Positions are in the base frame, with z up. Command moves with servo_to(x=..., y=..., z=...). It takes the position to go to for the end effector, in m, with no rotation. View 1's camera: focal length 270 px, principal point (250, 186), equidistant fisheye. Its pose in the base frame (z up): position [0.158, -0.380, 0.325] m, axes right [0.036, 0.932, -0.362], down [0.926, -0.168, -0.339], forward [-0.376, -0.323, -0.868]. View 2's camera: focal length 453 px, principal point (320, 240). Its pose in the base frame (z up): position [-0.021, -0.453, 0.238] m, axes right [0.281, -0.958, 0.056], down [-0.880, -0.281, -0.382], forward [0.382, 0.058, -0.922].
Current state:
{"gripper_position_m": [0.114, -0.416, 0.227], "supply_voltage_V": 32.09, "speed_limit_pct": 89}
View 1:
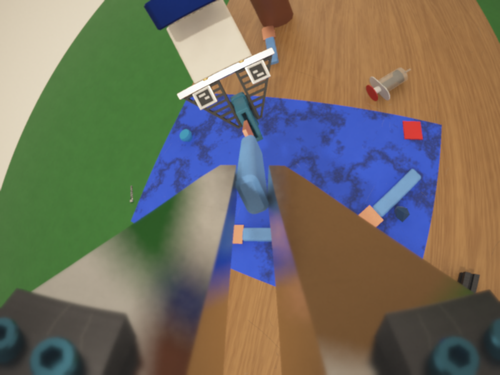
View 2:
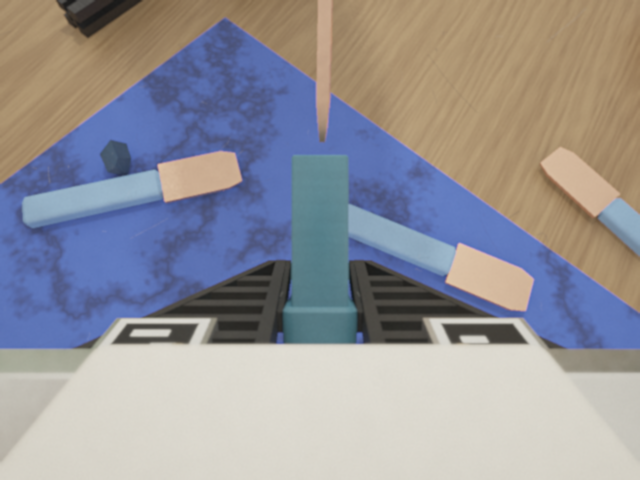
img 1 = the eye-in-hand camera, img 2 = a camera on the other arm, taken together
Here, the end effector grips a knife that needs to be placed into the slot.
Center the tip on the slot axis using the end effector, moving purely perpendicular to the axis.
servo_to(x=0.113, y=-0.415, z=0.229)
